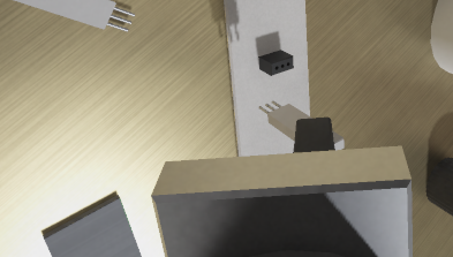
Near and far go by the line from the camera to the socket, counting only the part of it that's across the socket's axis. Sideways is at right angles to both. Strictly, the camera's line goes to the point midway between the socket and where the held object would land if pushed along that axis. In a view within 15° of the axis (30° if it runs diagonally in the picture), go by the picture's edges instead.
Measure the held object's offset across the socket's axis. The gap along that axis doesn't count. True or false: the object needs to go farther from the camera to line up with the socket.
True
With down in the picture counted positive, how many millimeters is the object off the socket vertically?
14.4 mm
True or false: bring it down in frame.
False
